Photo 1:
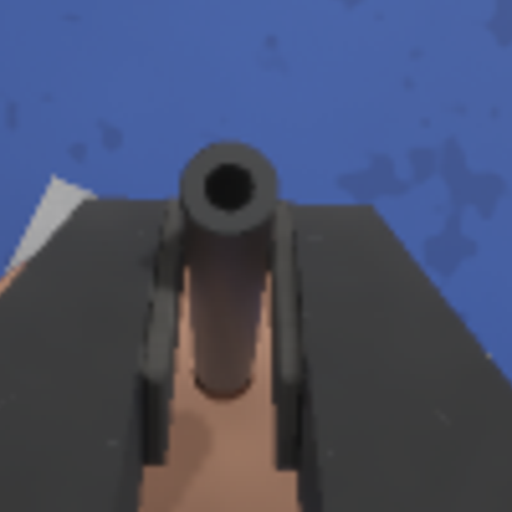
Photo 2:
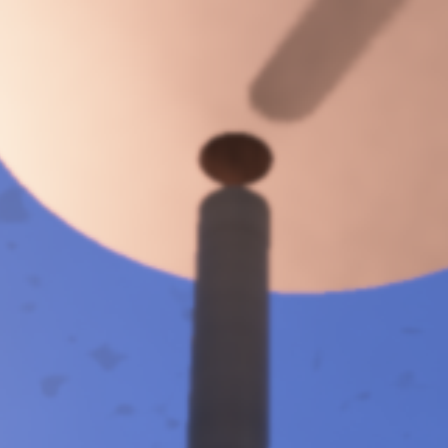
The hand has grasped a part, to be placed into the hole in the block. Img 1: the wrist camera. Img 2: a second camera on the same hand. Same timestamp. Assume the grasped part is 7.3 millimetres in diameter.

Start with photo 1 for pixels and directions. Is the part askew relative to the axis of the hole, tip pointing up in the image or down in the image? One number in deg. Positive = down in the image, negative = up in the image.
0
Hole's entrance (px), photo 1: (223, 372)
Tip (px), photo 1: (223, 363)
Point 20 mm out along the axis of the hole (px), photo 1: (224, 342)
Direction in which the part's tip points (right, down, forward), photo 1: [0.01, 0.44, 0.90]
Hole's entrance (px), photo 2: (235, 159)
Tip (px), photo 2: (234, 212)
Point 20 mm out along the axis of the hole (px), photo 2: (231, 308)
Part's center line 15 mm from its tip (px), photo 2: (230, 328)
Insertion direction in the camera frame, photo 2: [0.04, -0.80, 0.59]
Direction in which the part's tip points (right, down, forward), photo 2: [0.04, -0.81, 0.59]
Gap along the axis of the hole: 7.6 mm
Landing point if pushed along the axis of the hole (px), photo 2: (235, 158)
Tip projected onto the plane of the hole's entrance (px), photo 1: (223, 374)
